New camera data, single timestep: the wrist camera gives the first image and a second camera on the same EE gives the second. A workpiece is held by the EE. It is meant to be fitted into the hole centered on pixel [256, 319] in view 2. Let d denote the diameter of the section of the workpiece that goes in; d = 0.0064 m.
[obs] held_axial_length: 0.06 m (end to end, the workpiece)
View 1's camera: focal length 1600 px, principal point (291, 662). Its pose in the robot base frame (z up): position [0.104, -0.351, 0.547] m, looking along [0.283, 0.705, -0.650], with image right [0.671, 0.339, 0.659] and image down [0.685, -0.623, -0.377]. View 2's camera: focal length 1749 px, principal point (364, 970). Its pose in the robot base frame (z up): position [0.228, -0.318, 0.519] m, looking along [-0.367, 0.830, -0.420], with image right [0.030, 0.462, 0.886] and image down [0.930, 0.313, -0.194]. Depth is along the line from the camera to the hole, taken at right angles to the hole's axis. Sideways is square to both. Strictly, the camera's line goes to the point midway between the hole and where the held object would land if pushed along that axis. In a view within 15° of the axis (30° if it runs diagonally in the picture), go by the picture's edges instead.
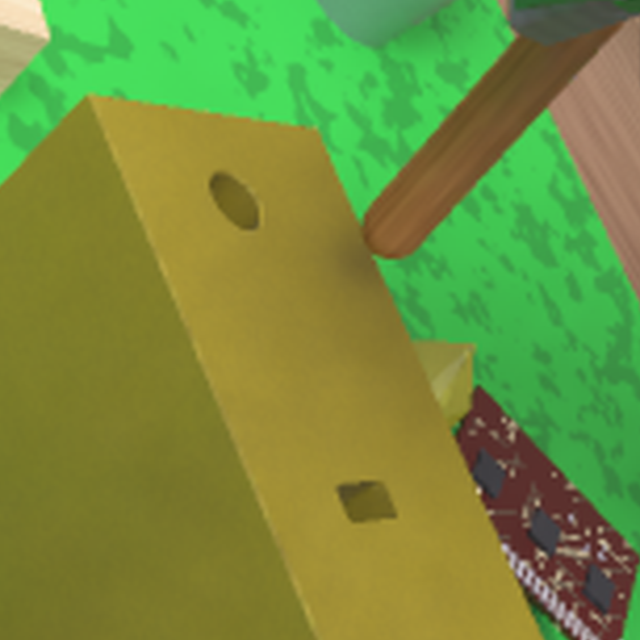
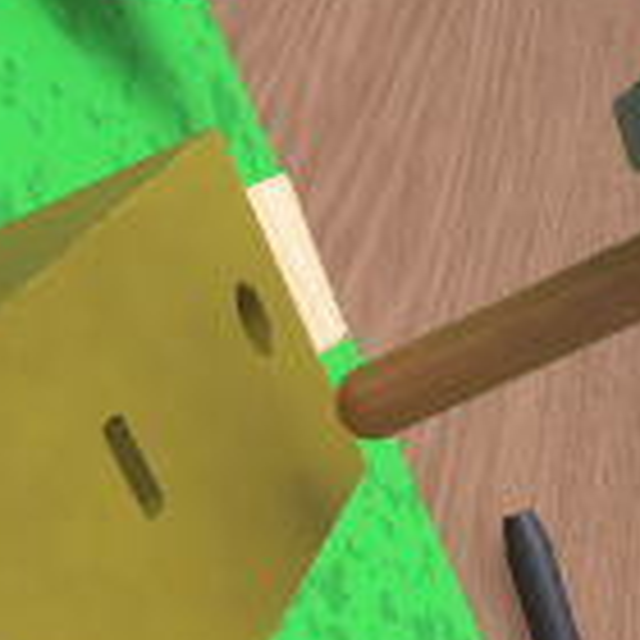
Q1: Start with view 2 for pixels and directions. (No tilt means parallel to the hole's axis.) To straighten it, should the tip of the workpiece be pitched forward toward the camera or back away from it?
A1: The tip should be pitched back away from the camera.
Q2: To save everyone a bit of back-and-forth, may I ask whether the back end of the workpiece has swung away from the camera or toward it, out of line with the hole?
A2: Away
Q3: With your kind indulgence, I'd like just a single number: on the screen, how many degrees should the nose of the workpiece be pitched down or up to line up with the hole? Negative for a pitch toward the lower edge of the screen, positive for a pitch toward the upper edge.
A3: +4°
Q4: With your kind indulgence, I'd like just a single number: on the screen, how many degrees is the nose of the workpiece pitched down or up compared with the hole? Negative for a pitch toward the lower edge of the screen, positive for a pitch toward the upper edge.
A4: -4°
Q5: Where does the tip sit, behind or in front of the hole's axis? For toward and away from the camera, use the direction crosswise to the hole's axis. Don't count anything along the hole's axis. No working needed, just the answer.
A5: In front
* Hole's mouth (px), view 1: (237, 200)
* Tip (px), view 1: (374, 248)
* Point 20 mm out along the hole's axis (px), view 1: (373, 79)
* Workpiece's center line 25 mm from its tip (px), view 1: (538, 65)
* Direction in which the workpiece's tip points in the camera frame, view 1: [-0.57, 0.51, 0.65]
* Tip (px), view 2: (339, 417)
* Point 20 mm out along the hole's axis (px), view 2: (456, 238)
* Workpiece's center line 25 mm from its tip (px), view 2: (609, 292)
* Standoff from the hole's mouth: 7.4 mm
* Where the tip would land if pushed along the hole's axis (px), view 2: (267, 444)
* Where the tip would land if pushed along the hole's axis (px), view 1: (325, 286)
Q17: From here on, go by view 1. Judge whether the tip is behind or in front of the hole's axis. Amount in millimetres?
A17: Behind, 3.1 mm
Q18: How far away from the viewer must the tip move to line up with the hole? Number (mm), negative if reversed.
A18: -3.1
